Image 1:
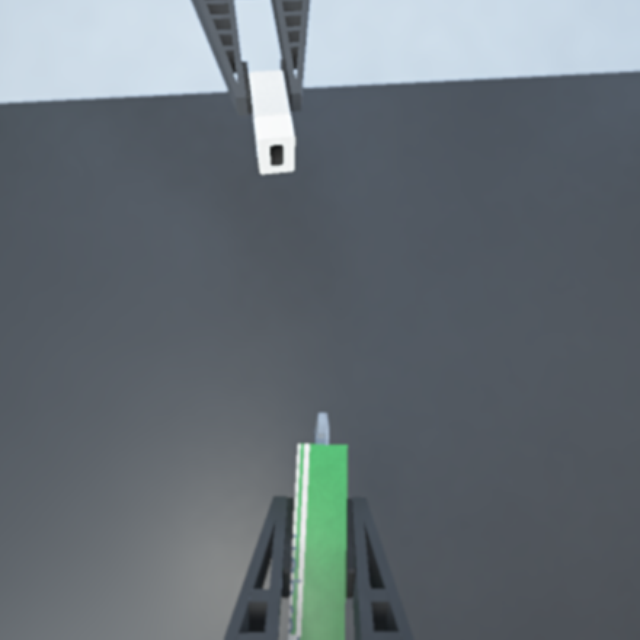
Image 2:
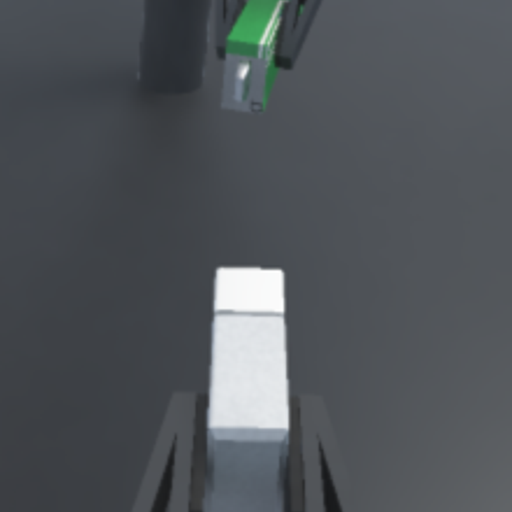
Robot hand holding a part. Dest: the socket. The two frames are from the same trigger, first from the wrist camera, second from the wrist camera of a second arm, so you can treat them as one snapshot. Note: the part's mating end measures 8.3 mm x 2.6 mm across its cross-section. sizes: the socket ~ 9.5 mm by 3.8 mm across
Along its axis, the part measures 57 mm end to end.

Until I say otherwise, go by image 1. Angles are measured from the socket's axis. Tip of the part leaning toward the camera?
Yes
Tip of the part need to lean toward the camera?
No
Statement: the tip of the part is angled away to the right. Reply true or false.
true
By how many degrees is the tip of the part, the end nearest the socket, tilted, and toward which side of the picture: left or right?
11.5° to the right
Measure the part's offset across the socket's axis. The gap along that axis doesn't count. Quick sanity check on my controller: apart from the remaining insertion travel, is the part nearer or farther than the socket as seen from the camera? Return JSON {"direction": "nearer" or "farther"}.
{"direction": "farther"}
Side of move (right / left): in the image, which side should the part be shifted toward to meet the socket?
Left
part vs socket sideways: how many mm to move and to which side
1 mm, left
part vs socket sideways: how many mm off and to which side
1 mm, right
